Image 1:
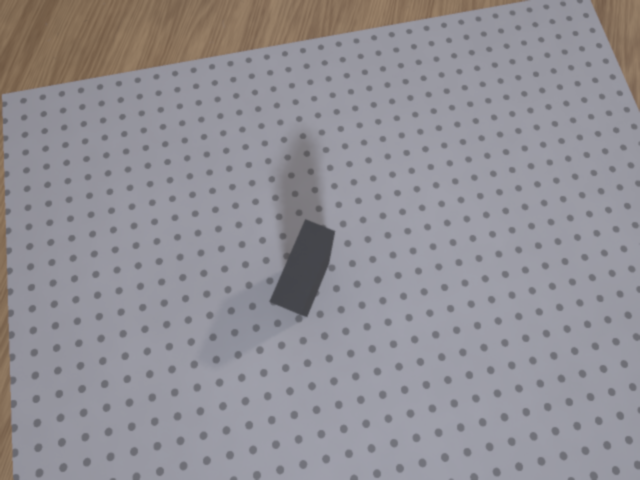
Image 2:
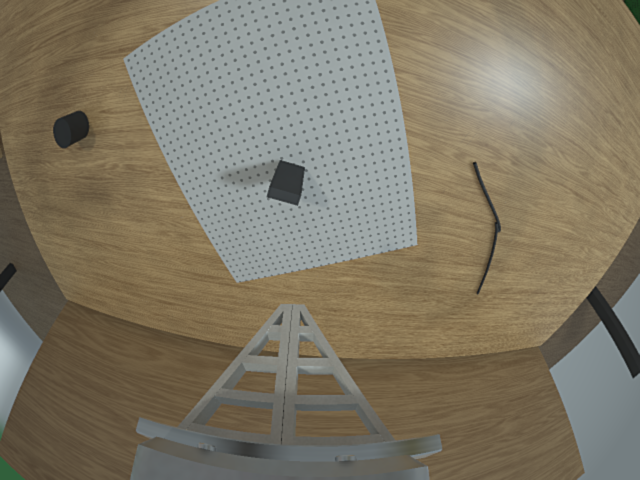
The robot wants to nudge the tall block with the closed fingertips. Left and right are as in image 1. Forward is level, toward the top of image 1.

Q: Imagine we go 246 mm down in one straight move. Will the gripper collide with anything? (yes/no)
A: no
